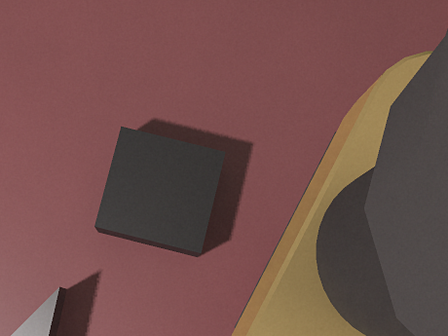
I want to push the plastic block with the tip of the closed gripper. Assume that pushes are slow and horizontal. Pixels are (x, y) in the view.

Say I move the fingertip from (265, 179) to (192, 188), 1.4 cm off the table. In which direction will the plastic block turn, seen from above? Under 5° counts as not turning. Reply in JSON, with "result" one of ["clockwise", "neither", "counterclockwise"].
{"result": "neither"}
